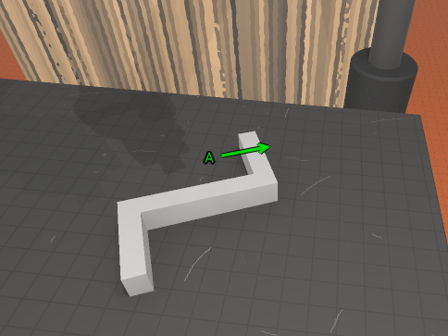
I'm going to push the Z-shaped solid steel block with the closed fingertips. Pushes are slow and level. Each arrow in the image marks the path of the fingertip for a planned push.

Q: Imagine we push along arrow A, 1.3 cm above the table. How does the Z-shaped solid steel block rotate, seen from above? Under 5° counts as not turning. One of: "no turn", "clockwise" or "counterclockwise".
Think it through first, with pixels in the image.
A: The push goes from (222, 155) to (267, 147).
In the image, it goes mostly right.
The center of mass is at (201, 201).
The push's line passes above the center of mass.
Pushing right, above the center of mass, turns it clockwise.
Answer: clockwise
